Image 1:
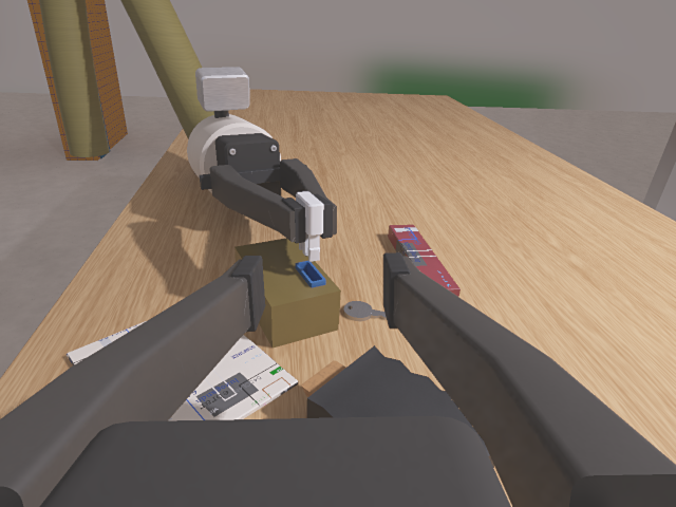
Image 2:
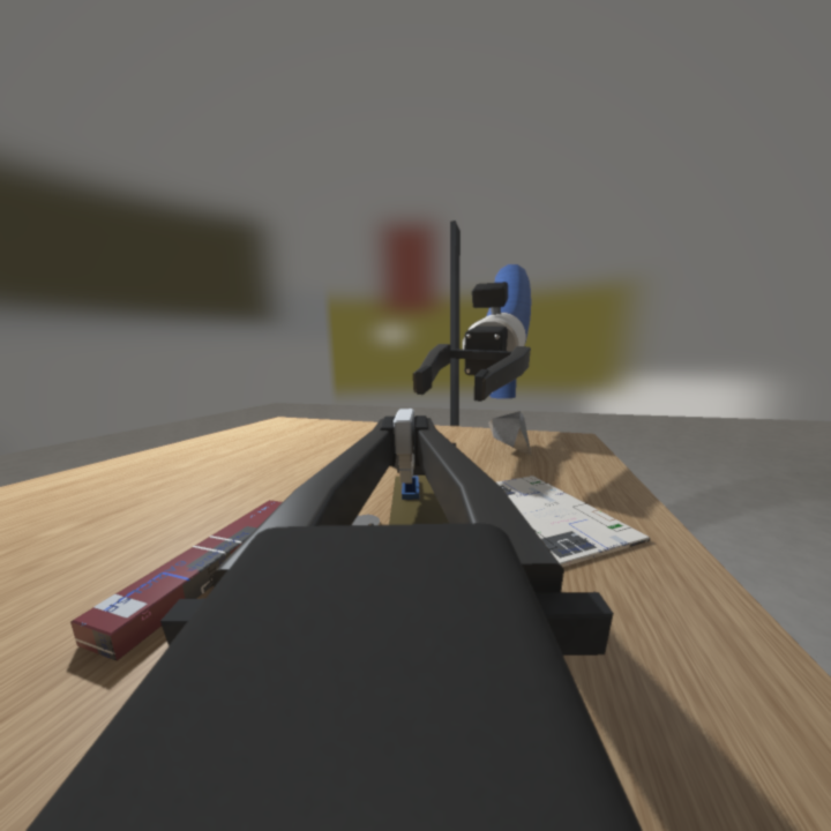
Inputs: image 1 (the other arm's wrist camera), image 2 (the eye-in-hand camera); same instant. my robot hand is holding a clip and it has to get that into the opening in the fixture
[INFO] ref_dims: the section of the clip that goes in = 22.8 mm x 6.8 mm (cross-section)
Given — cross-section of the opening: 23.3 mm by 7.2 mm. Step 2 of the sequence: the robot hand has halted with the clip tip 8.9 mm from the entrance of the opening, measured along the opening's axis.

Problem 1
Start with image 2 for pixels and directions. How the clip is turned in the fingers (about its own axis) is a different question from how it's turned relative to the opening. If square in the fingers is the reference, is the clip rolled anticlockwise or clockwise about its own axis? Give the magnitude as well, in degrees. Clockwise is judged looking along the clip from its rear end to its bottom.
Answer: 3 degrees clockwise

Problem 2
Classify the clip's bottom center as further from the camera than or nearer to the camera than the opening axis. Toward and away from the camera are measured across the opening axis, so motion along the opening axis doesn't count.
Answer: Nearer

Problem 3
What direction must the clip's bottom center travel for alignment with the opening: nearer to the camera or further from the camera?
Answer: Further

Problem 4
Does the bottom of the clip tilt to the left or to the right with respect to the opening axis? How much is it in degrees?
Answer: 1 degree right

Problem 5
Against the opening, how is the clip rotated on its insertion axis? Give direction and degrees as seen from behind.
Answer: Clockwise 4°

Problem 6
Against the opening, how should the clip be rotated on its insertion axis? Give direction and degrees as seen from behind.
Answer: Anticlockwise 4°

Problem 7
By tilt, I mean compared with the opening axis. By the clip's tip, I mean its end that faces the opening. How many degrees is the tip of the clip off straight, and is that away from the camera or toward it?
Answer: 4°, away from the camera

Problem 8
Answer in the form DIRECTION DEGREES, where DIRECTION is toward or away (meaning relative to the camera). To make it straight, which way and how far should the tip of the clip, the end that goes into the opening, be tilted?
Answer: toward 4
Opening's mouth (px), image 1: (310, 271)
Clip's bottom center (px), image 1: (308, 254)
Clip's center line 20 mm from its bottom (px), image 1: (309, 225)
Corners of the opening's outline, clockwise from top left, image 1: (297, 263), (308, 261), (323, 279), (312, 281)
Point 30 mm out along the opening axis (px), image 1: (311, 228)
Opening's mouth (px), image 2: (410, 484)
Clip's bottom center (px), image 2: (407, 474)
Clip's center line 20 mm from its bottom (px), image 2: (405, 443)
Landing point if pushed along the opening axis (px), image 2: (407, 488)
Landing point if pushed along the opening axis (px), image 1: (308, 266)

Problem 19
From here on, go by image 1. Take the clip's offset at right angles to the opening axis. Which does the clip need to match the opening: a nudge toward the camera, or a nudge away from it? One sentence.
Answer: It needs a nudge toward the camera.

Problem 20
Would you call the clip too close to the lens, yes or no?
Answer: No
